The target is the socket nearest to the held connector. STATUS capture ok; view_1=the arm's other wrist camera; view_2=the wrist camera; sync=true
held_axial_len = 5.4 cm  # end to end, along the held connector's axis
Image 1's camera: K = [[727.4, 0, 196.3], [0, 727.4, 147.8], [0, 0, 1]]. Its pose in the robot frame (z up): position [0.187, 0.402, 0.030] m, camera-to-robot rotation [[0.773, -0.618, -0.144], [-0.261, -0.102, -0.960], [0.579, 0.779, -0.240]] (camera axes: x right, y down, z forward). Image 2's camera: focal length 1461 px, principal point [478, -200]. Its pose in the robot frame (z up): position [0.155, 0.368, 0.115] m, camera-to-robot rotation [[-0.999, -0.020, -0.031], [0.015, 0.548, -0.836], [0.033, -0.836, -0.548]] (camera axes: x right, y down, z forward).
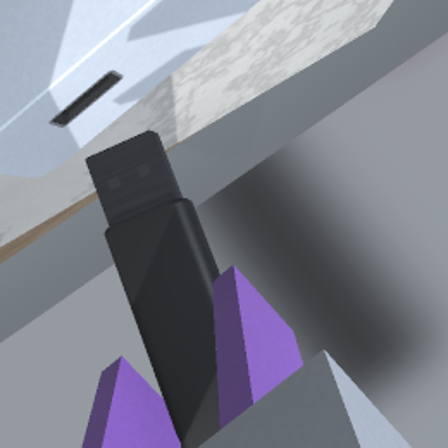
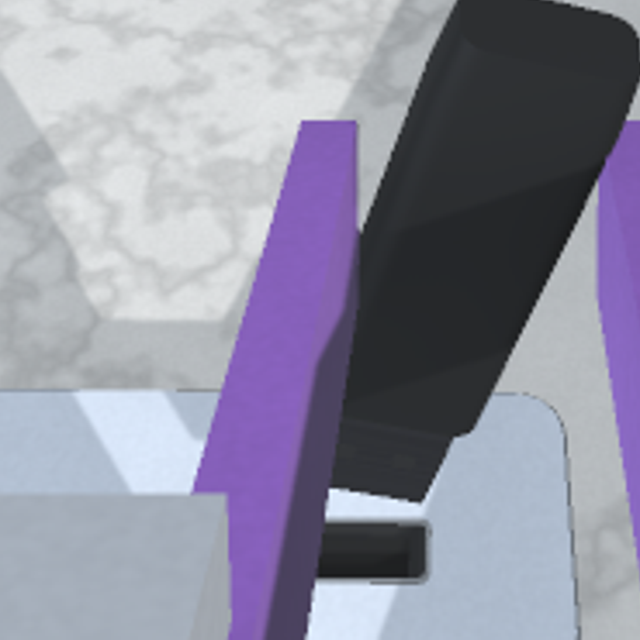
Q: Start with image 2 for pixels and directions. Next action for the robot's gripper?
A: Tilt the held connector's back end 15° left, pivoting on its tip. Shift the held connector 2.1 mm toward the camera. Then guide it straight in.
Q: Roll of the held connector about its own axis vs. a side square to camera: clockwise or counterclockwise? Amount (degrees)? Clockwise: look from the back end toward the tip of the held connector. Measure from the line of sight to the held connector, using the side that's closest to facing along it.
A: Counterclockwise, 18°
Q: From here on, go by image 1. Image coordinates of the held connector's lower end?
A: [121, 145]
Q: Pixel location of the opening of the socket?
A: [86, 99]
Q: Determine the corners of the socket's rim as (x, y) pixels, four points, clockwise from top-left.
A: [50, 121], [109, 71], [121, 78], [64, 125]
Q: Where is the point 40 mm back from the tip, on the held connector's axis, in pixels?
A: [210, 384]
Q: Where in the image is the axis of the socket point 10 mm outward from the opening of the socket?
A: [120, 147]
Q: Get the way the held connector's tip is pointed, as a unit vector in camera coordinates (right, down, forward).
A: [-0.36, -0.92, 0.18]
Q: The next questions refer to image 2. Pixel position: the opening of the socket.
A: [356, 550]
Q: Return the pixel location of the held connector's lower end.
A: [358, 470]
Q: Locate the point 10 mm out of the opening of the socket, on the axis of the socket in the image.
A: [354, 487]
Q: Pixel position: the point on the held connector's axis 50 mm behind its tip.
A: [535, 68]
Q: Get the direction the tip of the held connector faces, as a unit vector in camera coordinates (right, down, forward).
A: [-0.29, 0.81, 0.51]
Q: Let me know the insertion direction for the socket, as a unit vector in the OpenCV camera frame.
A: [-0.03, 0.84, 0.55]
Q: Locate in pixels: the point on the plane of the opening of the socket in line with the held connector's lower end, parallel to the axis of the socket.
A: [359, 528]
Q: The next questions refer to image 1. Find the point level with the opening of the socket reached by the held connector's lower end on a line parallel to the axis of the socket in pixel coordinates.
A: [90, 102]
